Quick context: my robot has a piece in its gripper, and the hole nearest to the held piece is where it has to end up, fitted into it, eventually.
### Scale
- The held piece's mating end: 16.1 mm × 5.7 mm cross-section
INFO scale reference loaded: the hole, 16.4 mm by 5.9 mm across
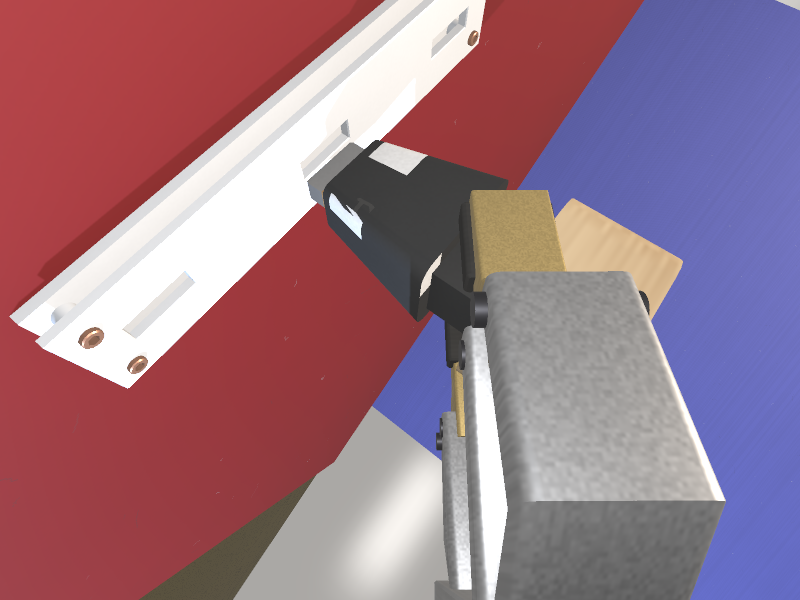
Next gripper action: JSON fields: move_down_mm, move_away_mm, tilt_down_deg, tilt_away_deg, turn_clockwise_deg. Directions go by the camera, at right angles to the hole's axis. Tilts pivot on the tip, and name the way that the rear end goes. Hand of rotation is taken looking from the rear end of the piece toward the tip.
{"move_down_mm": -3.3, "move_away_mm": -0.8, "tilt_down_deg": 0, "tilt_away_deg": 1, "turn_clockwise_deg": -3}
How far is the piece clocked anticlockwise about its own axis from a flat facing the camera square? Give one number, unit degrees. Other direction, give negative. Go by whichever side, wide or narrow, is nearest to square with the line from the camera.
-31
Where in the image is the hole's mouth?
[326, 150]
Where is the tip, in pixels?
[330, 169]
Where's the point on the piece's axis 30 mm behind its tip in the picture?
[430, 233]
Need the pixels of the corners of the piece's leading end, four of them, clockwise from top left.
[307, 181], [350, 142], [351, 158], [310, 195]
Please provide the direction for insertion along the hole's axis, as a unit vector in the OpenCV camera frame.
[-0.79, -0.56, 0.24]
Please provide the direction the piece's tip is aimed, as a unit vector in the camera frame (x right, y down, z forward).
[-0.79, -0.55, 0.26]
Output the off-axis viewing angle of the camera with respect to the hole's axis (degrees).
59°
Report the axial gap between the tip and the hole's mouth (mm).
3.0 mm
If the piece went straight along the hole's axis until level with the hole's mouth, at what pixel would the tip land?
[320, 162]
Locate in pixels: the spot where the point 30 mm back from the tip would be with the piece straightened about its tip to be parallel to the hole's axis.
[430, 234]
